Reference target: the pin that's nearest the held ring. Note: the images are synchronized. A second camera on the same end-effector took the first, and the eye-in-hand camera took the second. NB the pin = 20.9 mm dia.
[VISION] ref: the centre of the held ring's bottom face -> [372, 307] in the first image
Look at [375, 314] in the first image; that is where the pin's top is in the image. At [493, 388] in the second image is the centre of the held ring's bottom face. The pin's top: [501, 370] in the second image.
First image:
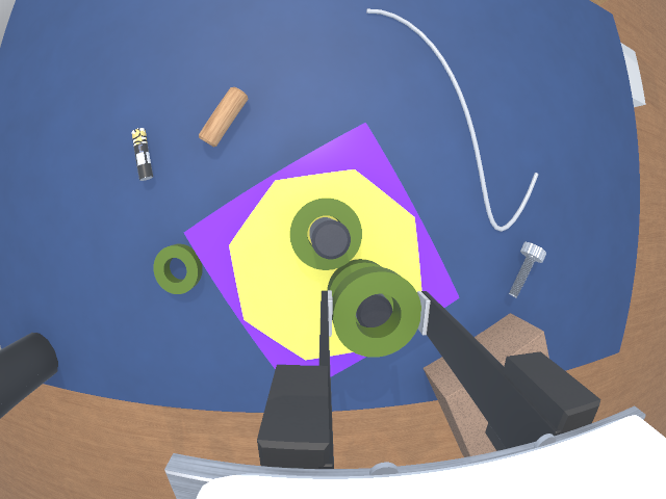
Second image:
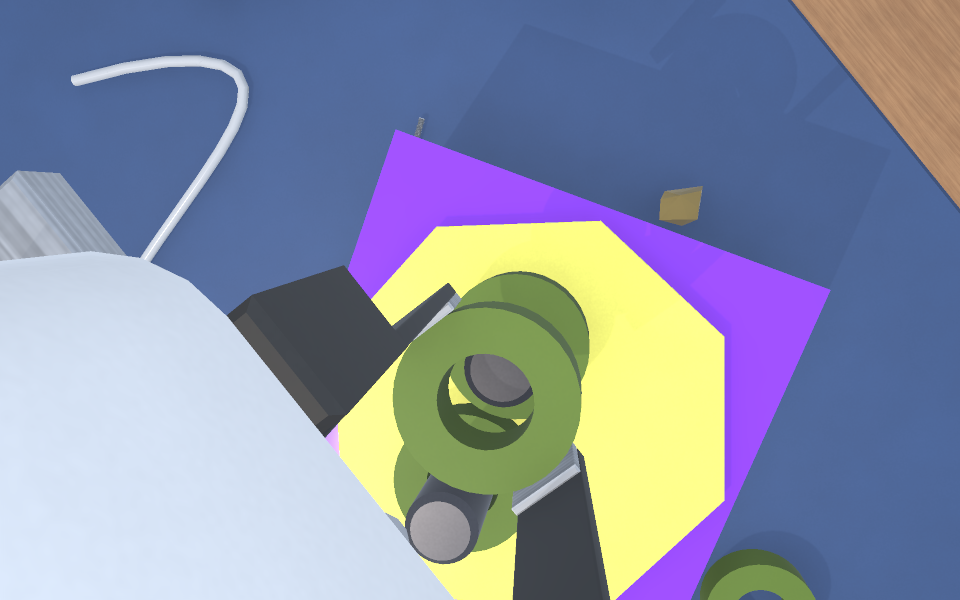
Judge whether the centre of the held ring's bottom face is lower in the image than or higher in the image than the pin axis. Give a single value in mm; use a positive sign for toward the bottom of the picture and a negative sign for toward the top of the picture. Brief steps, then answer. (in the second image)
Leading end at [493, 388], pin at [501, 370]
Gap along the axis ≈ 1.3 mm
Pushed straight on, it lands at [493, 387]
Its miss has a component of 16.9 px toward the bottom of the picture
Scale that way ≈ 3.72 px/mm
Offset = 16.9 / 3.72 = 4.5 mm
Final answer: 4.5
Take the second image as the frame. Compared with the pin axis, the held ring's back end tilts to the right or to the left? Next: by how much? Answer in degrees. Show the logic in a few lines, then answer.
Leading end at [493, 388]
10 mm back along its center line: [487, 397]
If it were straight, that would be at [487, 397]
The difference has a component of 0.0 px to the left
At about 3.98 px/mm, that's 0.0 / 3.98 = 0.0 mm
Its back end leans asin(0.0 / 10) = 0° that way
Final answer: 0 degrees
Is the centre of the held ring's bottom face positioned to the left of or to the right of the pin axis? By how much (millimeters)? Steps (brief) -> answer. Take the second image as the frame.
Leading end at [493, 388], pin at [501, 370]
Gap along the axis ≈ 1.3 mm
Pushed straight on, it lands at [493, 387]
Its miss has a component of 8.0 px to the left
Scale that way ≈ 3.76 px/mm
Offset = 8.0 / 3.76 = 2.1 mm
Final answer: 2.1 mm left
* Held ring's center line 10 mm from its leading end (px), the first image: [376, 313]
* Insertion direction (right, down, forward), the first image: [-0.09, -0.13, 0.99]
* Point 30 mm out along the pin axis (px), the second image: [485, 397]
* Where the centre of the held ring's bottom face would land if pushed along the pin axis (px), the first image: [371, 306]
